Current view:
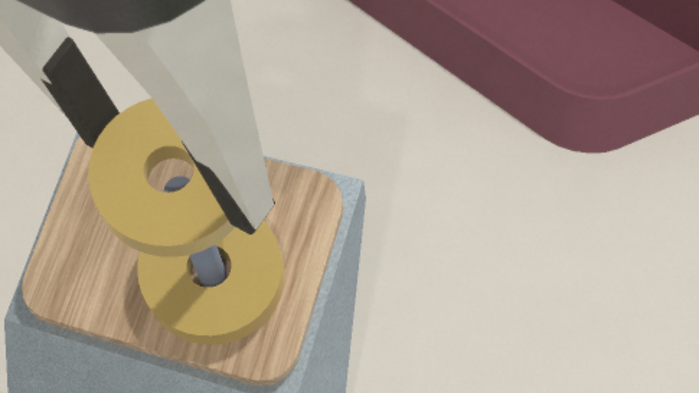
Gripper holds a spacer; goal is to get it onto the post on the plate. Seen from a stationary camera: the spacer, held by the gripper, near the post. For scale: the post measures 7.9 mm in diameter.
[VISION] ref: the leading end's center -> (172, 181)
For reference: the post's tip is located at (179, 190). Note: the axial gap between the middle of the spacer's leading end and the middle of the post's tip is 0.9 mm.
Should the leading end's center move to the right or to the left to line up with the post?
right
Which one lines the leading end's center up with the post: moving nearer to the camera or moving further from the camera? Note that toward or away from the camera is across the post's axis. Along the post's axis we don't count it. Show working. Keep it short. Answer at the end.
Leading end at (172, 181), post at (179, 190)
Gap along the axis ≈ 0.9 mm
Pushed straight on, it lands at (173, 183)
Its miss has a component of 9.0 px further from the camera
Scale that way ≈ 3.62 px/mm
Offset = 9.0 / 3.62 = 2.5 mm
So: nearer
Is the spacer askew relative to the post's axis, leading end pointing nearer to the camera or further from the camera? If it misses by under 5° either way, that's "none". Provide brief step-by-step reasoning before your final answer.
If it were straight, the spacer would be seen about 26° from end-on
It's seen about 24° from end-on
Its tail end leans 26 - 24 = 2° nearer to the camera, so its leading end points further from the camera
So: none
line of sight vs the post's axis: 25°
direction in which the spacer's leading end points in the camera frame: [0.21, 0.47, 0.86]
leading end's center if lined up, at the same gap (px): (178, 188)
